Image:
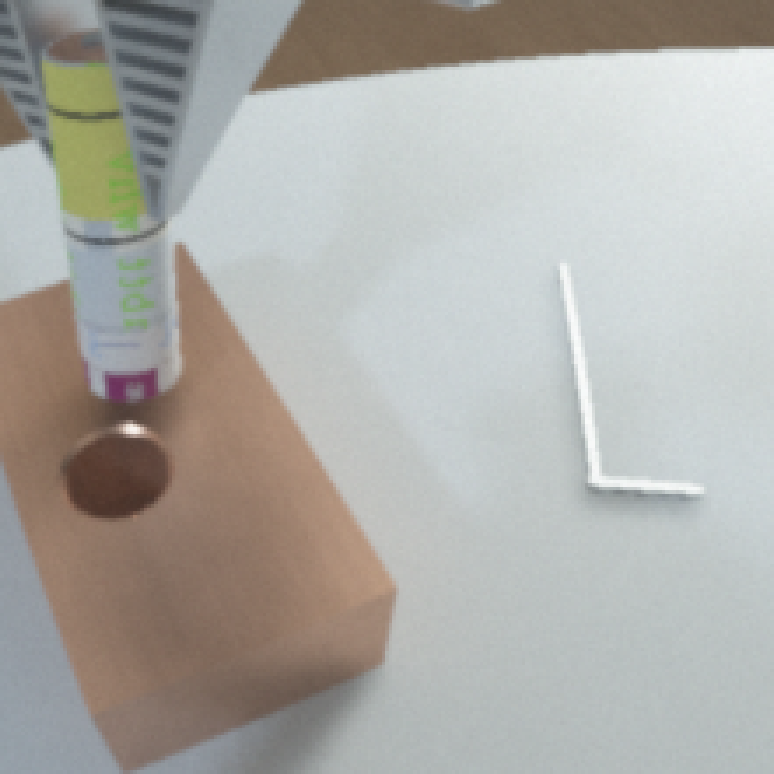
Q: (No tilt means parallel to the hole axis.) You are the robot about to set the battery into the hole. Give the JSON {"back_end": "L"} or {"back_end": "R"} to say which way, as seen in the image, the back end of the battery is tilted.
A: {"back_end": "R"}
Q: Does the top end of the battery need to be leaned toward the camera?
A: Yes
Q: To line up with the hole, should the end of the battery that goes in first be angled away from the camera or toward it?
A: away
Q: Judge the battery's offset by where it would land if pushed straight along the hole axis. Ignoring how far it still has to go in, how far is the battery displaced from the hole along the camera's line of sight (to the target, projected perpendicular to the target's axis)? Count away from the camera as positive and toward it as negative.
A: +19 mm
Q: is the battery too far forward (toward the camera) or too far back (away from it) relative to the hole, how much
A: too far back, 19 mm
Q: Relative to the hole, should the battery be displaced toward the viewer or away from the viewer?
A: Toward the viewer
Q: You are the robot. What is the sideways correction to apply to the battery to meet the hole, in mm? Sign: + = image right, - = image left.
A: -7 mm
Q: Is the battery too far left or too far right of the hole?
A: right
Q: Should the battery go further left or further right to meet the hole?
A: left
